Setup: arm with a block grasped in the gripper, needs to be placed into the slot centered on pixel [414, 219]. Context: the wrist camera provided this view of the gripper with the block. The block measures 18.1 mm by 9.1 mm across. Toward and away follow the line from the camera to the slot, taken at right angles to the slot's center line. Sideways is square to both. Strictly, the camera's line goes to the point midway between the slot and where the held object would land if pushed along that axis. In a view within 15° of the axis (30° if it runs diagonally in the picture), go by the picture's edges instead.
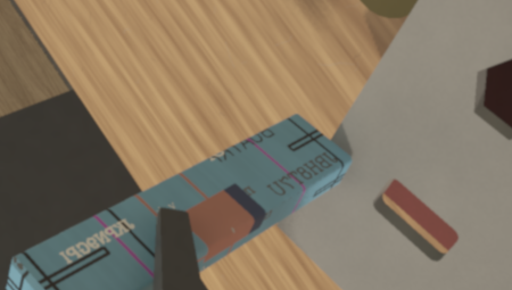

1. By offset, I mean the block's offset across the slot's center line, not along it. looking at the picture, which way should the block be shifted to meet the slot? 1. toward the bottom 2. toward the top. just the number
1
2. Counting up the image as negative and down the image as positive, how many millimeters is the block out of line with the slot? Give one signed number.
-26 mm
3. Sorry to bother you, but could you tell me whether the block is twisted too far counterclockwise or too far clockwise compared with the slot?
Counterclockwise
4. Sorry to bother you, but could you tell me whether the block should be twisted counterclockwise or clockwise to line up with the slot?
Clockwise
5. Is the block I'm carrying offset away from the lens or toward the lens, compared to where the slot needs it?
It's offset away from the lens.
